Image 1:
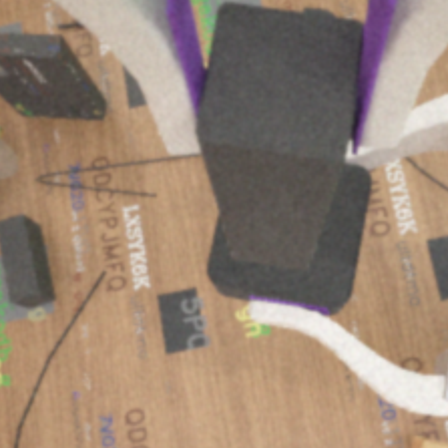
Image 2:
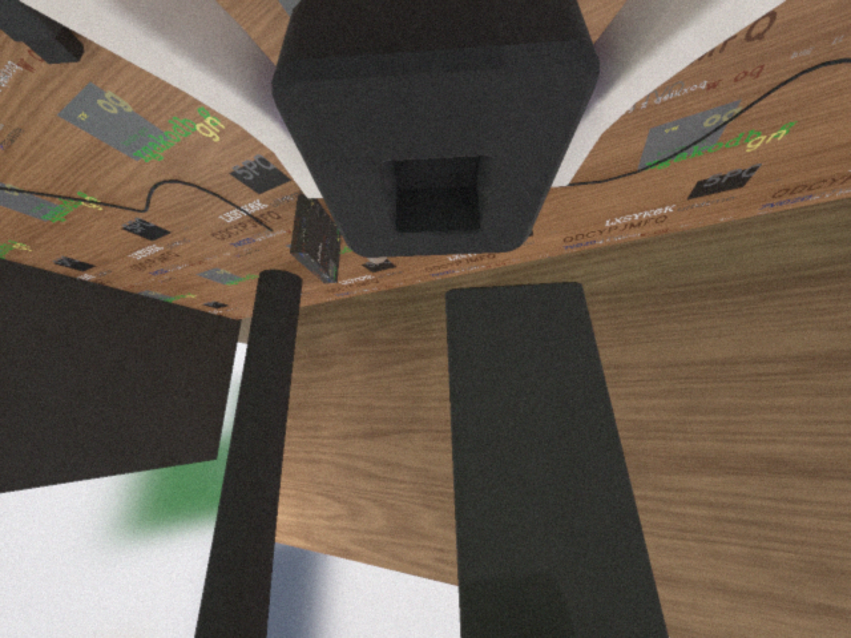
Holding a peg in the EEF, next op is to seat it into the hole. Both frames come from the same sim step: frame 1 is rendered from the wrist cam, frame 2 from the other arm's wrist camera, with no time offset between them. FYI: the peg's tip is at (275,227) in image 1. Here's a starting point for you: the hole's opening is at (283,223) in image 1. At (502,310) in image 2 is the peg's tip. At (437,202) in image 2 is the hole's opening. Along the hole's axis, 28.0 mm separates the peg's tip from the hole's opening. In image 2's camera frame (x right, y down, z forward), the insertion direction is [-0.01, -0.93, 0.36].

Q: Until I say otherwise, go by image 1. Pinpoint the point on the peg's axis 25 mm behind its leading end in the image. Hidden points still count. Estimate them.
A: (277,188)
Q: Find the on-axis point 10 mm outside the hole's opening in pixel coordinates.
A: (283,211)
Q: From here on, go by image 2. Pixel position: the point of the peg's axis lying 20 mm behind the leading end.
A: (515,414)
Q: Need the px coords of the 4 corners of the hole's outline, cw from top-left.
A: (379,163), (495,157), (480,231), (396,235)
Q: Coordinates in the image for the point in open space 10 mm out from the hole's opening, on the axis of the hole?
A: (438,237)
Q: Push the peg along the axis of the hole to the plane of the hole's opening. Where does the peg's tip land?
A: (490,201)
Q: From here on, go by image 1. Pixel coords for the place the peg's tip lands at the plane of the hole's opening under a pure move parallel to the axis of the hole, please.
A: (275,256)
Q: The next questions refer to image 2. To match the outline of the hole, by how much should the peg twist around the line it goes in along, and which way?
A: Clockwise, 2°.
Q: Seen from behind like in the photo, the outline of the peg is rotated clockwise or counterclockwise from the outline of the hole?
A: counterclockwise
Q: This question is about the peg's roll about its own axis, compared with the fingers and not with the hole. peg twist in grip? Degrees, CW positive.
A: +10°
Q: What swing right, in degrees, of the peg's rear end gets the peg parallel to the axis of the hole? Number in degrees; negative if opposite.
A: 0
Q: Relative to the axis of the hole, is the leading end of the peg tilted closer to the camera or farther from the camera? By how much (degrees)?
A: 1° farther
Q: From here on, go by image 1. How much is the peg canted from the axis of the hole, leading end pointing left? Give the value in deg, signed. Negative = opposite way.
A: 1
